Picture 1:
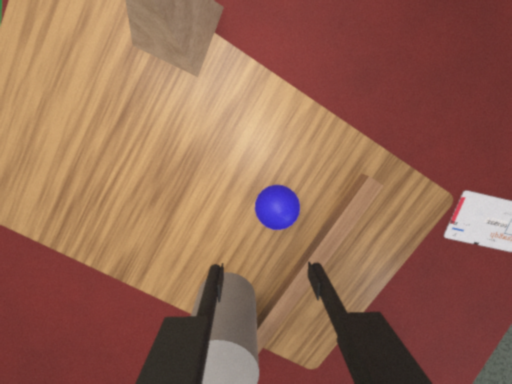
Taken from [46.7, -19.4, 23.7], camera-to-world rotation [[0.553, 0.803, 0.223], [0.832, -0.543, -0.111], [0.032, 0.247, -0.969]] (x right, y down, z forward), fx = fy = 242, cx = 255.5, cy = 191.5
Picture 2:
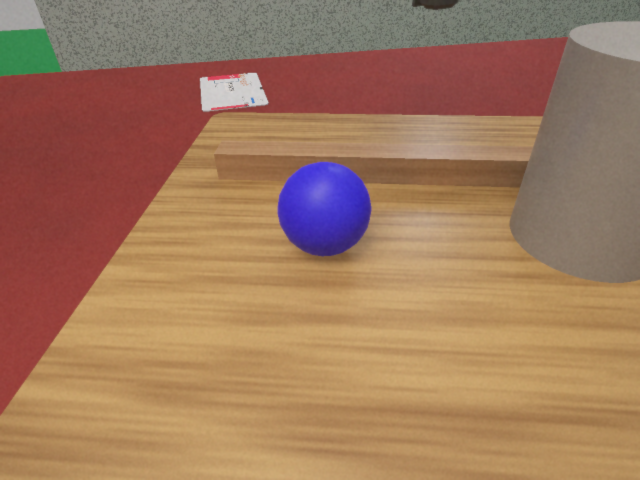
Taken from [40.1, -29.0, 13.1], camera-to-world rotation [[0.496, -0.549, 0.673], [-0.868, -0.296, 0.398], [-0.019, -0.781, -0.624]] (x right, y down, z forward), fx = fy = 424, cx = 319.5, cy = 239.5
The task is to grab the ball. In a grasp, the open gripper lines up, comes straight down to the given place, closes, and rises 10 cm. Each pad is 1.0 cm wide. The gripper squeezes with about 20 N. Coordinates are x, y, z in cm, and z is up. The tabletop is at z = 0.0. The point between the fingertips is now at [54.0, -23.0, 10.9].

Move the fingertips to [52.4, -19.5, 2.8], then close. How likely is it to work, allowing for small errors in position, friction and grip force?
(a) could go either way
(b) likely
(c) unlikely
c
